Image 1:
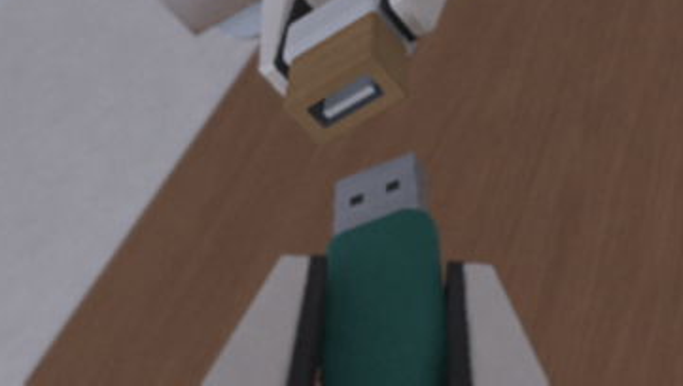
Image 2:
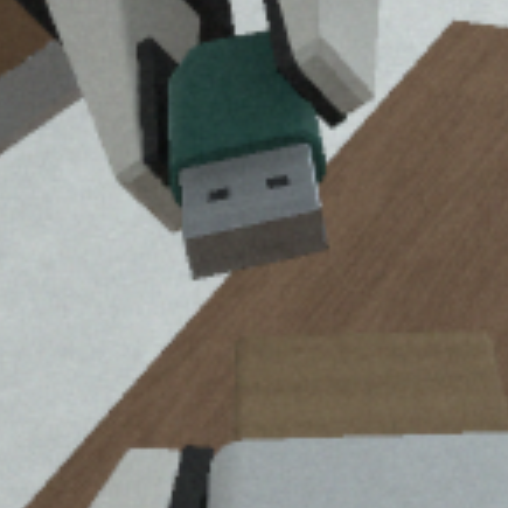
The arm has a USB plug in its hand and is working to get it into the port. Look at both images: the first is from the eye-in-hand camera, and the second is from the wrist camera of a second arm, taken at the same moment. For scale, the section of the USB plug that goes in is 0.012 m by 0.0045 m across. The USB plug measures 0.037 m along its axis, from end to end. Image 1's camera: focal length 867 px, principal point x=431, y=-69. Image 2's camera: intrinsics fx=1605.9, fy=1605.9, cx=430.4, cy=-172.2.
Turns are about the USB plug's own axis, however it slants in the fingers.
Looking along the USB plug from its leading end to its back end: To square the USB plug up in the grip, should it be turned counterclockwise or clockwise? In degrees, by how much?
26.5° counterclockwise
